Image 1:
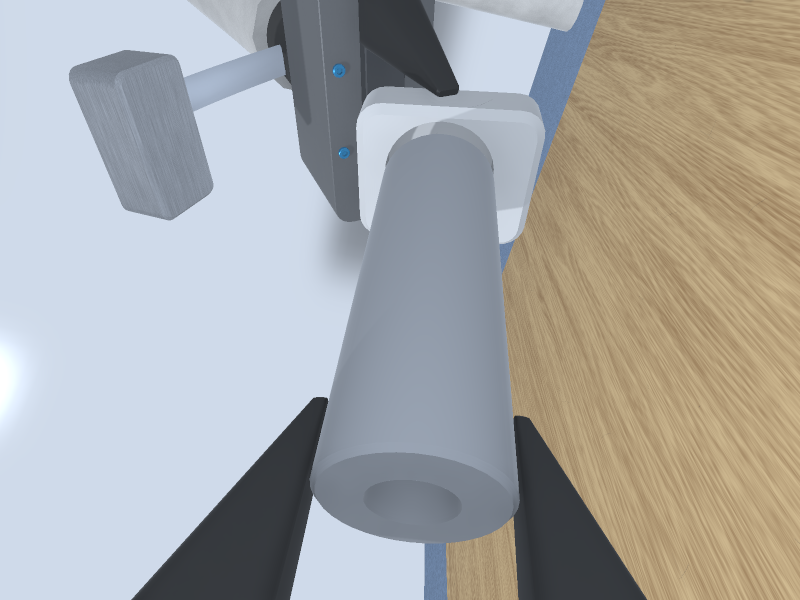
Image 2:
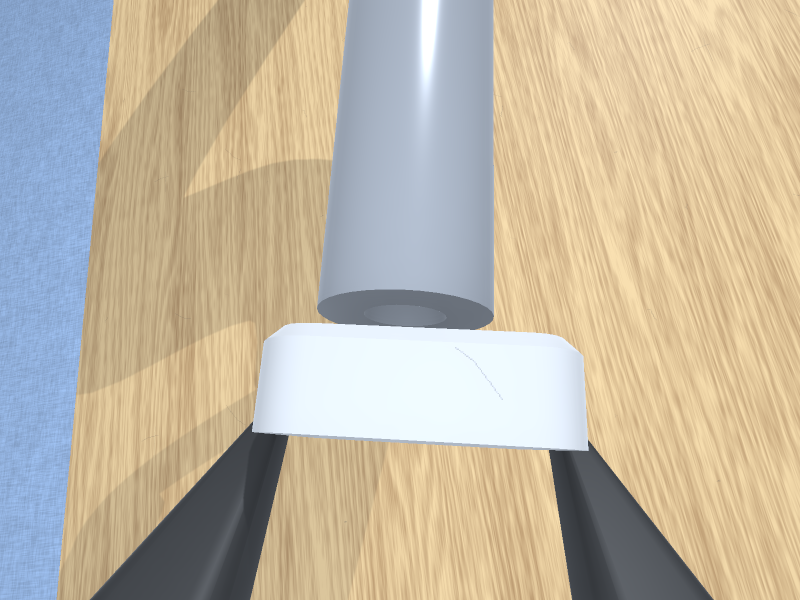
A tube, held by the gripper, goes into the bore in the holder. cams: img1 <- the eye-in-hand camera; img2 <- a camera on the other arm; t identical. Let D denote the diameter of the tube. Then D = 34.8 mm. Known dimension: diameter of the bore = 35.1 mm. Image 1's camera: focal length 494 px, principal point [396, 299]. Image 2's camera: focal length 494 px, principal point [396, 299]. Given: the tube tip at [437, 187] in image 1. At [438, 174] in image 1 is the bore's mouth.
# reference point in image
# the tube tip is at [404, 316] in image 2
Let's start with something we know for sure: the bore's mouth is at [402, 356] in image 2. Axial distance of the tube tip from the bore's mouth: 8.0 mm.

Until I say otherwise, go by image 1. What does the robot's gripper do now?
It's lined up and straight, so push it straight in.
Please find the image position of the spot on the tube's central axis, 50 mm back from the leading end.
[428, 295]
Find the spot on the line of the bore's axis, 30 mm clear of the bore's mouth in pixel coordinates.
[434, 227]
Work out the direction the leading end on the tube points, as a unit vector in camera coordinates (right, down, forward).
[0.10, -0.68, 0.72]
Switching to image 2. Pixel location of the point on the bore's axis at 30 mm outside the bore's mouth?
[410, 215]
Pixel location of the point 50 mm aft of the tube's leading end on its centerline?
[415, 104]
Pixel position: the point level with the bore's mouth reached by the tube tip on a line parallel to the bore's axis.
[402, 356]
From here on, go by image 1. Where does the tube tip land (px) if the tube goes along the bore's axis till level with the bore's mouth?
[438, 174]
